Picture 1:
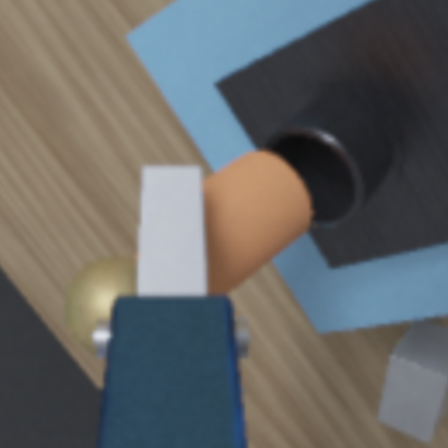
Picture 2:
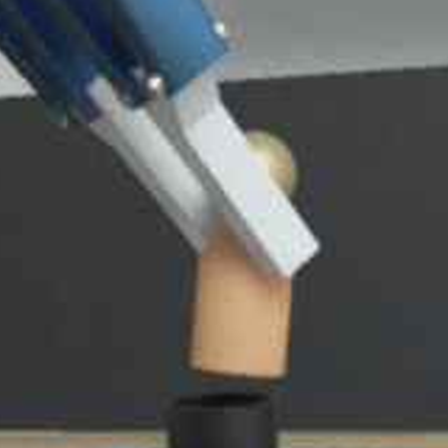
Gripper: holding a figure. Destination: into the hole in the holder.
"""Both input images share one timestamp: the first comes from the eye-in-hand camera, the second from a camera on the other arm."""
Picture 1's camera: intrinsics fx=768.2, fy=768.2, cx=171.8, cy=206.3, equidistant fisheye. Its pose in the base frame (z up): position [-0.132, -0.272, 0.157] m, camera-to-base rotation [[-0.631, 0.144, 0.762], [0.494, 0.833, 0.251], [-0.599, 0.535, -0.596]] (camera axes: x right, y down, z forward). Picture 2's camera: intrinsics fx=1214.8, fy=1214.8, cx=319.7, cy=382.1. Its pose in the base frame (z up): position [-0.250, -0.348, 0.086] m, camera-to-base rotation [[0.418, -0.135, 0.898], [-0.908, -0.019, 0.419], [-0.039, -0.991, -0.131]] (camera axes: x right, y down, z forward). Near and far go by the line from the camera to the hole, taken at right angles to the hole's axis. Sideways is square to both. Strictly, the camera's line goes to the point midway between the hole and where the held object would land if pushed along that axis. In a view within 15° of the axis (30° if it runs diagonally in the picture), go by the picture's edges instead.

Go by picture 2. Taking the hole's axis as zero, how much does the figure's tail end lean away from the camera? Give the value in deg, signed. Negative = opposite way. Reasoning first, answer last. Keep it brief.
If it were straight, the figure would be seen about 83° from end-on
It's seen about 86° from end-on
Its tail end leans 86 - 83 = 3° away from the camera, so its leading end points toward the camera
Answer: 3

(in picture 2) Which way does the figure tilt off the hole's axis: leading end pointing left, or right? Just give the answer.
left

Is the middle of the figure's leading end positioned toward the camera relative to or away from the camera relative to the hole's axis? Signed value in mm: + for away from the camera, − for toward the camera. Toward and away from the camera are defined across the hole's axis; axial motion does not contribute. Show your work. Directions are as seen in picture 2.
Picture 2: leading end at (236, 371), hole at (220, 400)
Picture 1: leading end at (272, 195), hole at (310, 179)
Let g be the gap along the axis, d the offset away from picture 2's camera, and s the offset to the right in picture 2
s ≈ 3.4 mm
In picture 2 it looks 5.6 mm out along the axis: 0.99 g + 0.14 d = 5.6
In picture 1 it looks 7.1 mm out along the axis: 0.7 g + 0.71 d + 0.04 s = 7.1
Solving: g = 5.0 mm, d = 4.9 mm
Answer: 4.9
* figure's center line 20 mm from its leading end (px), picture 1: (200, 247)
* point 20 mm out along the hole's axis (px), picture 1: (254, 238)
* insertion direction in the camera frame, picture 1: [0.60, -0.53, 0.60]
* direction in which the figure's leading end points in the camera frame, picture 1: [0.71, -0.47, 0.52]
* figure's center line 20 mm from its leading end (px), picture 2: (245, 274)
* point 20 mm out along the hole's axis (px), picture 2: (215, 300)
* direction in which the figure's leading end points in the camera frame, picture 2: [-0.09, 0.99, 0.06]
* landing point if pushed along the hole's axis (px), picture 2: (237, 396)
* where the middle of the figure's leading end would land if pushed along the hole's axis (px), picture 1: (286, 181)
